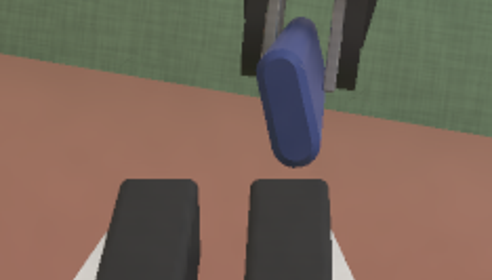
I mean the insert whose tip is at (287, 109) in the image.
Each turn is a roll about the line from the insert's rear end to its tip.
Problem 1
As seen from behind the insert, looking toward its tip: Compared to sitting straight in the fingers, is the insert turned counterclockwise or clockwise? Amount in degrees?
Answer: Clockwise, 20°
